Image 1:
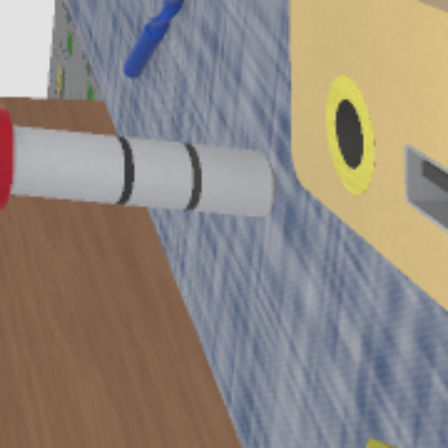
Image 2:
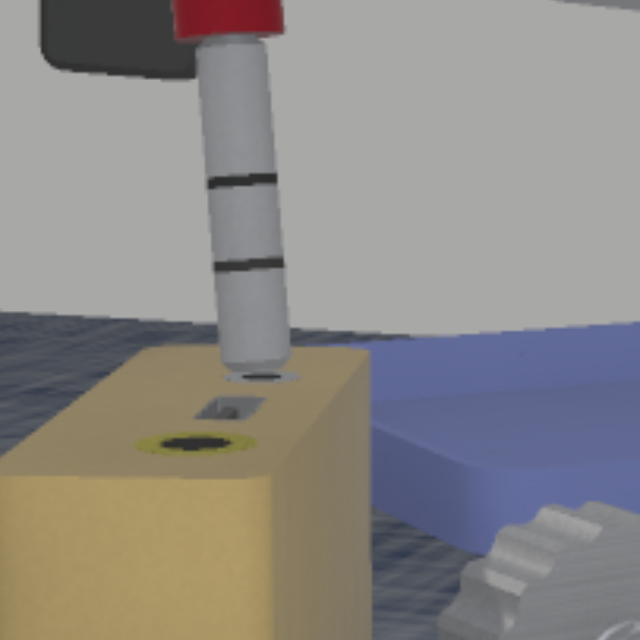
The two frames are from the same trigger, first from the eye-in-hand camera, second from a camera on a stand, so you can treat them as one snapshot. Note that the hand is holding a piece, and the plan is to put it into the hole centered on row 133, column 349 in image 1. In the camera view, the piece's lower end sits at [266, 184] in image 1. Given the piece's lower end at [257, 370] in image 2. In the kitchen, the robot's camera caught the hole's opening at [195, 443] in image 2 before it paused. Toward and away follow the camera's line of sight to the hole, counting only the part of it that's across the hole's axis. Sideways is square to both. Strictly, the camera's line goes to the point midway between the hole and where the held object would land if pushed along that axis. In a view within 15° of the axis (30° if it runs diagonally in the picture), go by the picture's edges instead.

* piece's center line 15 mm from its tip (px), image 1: [135, 171]
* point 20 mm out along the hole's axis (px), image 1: [164, 126]
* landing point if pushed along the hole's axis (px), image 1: [334, 186]
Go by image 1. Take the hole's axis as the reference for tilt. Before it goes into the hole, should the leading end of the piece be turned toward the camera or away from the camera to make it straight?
toward
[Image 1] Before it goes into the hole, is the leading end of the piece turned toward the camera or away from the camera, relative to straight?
away
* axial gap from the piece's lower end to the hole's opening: 7.5 mm
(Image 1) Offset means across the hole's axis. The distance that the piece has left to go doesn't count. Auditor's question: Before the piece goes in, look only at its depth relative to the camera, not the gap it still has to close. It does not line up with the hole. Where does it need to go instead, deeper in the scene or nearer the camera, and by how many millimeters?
Nearer the camera, 5.5 mm
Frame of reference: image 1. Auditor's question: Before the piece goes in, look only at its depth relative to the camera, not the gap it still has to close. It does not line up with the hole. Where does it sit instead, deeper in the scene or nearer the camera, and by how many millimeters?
Deeper in the scene, 5.5 mm
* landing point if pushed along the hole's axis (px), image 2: [258, 452]
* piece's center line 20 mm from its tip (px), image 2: [239, 148]
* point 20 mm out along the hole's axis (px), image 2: [192, 226]
